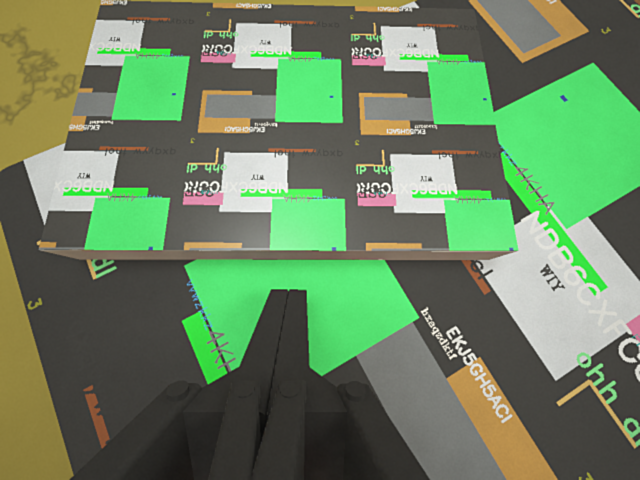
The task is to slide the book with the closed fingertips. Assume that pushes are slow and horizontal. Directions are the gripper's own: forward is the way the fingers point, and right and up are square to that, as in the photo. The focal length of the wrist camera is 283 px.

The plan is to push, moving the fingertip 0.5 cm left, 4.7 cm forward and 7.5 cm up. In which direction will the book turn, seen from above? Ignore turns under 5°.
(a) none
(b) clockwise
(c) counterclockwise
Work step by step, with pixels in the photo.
The push goes from (288, 312) to (285, 129).
In the photo, it goes mostly up.
The center of mass is at (289, 126).
The push's line passes through the center of mass.
Pushing up, through the center of mass, slides it with almost no turn.
Answer: a
